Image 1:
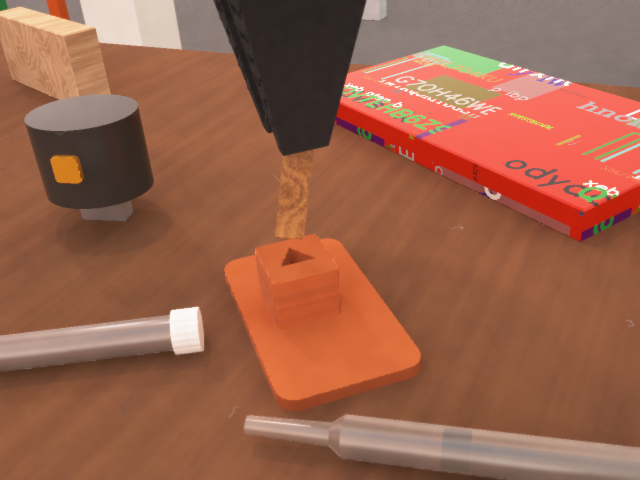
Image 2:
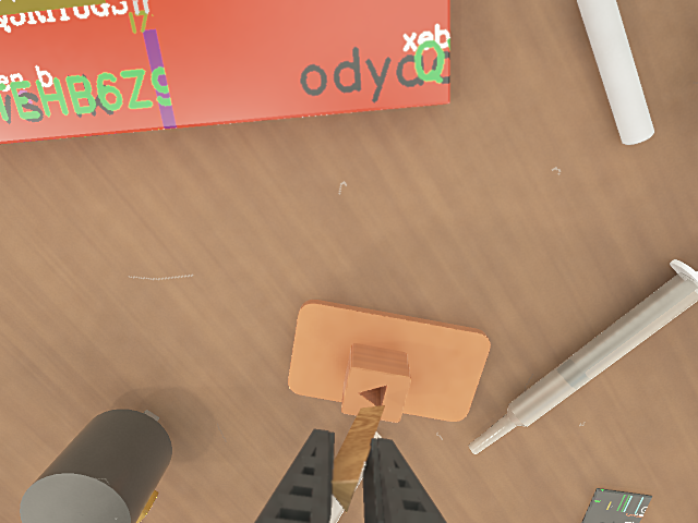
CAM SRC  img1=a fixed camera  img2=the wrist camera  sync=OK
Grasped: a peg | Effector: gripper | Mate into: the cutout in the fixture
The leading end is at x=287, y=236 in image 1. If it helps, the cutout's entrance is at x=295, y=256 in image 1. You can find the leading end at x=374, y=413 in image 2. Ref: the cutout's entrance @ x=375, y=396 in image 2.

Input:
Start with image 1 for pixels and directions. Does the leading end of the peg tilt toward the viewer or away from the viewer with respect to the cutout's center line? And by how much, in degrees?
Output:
17° toward

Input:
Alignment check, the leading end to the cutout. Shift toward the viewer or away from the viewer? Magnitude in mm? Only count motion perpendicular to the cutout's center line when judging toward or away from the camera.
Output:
0 mm

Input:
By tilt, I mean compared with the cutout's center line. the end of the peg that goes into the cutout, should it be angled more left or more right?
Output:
right

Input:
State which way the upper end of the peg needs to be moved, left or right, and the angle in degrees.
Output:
Left, 12 degrees

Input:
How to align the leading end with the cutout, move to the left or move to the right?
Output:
Right

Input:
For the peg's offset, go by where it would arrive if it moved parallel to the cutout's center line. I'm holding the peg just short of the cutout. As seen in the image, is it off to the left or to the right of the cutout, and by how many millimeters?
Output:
To the left, 1 mm
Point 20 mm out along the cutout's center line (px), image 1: x=288, y=194
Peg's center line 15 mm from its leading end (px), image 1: x=293, y=183
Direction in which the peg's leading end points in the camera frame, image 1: [-0.11, 0.97, 0.23]
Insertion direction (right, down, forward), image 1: [0.07, 0.86, 0.51]
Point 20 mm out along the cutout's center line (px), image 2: x=376, y=439
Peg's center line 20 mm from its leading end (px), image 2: x=363, y=441
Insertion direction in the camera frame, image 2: [0.04, -0.33, 0.94]
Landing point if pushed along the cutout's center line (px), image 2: x=374, y=399
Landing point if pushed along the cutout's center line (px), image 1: x=290, y=257
